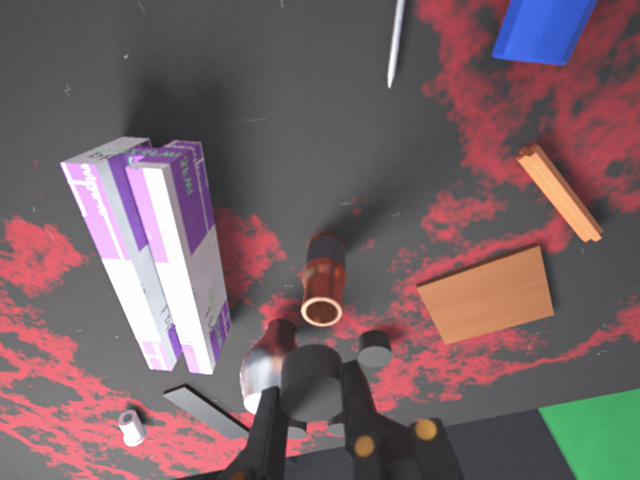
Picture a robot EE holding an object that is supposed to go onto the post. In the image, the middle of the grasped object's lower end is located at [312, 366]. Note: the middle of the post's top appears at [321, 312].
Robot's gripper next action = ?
Swing the object's tail end 7.7 degrees left and 8.3 degrees to the far side, pivoting on its leading end. Move the object 2.2 mm right and 2.4 mm to the near side. Then slide it straight on.
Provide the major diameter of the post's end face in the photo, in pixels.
41
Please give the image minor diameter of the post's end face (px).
28
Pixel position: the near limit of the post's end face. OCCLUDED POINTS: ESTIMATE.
[323, 297]
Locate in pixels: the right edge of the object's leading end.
[342, 365]
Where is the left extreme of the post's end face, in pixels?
[301, 310]
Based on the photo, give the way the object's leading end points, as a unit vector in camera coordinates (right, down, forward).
[-0.09, -0.43, 0.90]
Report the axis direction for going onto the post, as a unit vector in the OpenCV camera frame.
[0.06, -0.54, 0.84]
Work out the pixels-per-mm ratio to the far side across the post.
1.6
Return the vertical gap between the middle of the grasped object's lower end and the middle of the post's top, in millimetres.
24.9
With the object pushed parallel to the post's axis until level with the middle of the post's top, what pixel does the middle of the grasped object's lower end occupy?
[316, 315]
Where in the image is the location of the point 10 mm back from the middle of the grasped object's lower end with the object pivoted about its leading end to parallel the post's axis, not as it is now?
[309, 392]
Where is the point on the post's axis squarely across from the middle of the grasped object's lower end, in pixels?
[318, 363]
